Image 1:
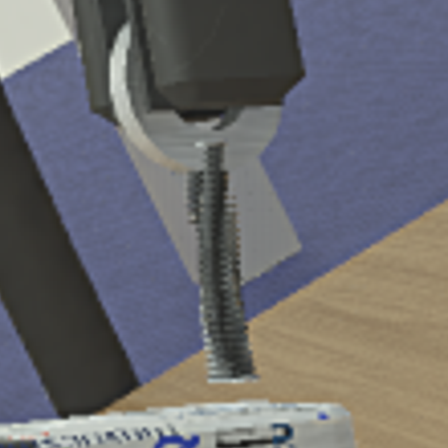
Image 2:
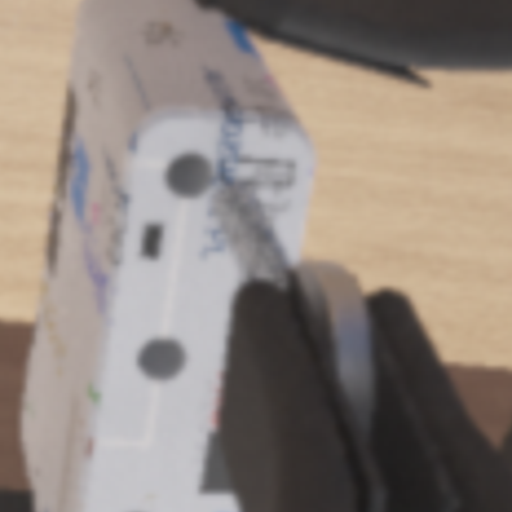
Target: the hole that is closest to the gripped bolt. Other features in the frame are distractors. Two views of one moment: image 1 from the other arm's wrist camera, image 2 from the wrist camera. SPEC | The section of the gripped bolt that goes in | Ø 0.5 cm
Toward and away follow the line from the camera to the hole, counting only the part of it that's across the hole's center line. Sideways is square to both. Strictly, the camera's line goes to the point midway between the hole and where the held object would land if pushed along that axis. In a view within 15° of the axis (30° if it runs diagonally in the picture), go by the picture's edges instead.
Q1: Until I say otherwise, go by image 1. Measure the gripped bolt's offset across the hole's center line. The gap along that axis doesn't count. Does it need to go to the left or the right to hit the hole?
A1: left
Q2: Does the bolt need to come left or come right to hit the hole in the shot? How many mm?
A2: Left, 2 mm
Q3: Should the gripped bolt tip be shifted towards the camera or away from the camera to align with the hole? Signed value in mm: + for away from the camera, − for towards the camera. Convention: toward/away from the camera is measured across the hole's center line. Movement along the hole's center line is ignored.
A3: 4
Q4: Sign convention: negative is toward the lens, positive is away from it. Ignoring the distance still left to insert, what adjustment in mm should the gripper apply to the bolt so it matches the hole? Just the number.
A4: 4
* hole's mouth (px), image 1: [220, 407]
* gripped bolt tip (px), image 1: [233, 381]
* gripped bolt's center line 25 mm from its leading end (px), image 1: [202, 129]
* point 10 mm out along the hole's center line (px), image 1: [206, 307]
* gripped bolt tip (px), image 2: [234, 202]
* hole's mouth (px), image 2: [189, 175]
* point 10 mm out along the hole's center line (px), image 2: [211, 225]
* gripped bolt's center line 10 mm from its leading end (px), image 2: [258, 253]
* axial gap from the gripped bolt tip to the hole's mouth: 3 mm
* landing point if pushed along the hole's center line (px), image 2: [227, 189]
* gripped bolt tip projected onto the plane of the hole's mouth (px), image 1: [237, 409]
